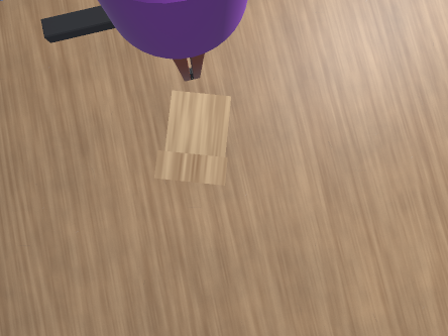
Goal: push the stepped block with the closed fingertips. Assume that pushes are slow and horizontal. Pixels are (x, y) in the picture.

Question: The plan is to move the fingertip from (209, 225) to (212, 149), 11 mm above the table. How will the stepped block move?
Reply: It slides, and turns counterclockwise by about 40° (seen from above).
